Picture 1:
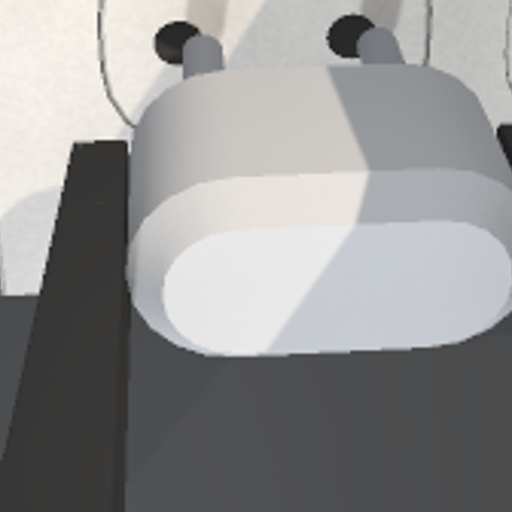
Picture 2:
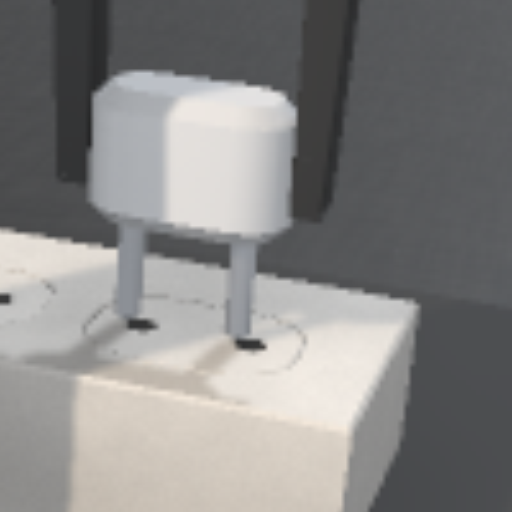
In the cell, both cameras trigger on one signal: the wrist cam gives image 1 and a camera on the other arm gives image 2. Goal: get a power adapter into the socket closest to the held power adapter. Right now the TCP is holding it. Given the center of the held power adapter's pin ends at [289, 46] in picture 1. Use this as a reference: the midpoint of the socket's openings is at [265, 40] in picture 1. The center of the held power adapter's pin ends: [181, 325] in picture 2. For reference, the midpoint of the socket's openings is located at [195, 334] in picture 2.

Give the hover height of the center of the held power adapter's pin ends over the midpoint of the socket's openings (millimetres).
1.2 mm
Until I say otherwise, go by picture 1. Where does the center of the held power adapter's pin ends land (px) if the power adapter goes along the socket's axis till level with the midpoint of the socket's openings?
[288, 41]
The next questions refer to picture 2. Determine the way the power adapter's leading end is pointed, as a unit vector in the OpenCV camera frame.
[-0.01, 0.89, 0.45]
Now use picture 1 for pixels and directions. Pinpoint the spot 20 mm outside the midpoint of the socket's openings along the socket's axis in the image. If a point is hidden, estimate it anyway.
[282, 140]
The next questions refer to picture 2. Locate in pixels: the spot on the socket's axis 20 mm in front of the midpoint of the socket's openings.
[204, 222]
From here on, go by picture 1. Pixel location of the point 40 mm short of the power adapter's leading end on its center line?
[336, 278]
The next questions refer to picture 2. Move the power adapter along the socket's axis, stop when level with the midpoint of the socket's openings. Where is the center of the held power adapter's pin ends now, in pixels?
[181, 331]
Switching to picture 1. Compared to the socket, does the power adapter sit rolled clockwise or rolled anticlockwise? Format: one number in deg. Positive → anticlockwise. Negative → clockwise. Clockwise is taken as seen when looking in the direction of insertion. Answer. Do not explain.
0
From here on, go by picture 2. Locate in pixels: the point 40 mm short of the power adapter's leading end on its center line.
[198, 96]
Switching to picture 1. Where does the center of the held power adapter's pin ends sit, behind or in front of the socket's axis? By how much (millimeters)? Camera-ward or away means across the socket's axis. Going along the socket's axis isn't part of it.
behind, 0.7 mm
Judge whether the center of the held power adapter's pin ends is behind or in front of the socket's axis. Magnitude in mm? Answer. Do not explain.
behind, 0.7 mm
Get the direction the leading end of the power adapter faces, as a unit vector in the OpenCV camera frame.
[-0.05, -0.44, 0.90]
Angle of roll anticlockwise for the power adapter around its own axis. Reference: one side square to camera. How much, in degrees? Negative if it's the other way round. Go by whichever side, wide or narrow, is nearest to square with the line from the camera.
-10
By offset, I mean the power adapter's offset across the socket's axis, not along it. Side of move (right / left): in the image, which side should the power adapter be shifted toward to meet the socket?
Left
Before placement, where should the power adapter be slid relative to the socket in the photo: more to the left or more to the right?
It should be slid more to the left.
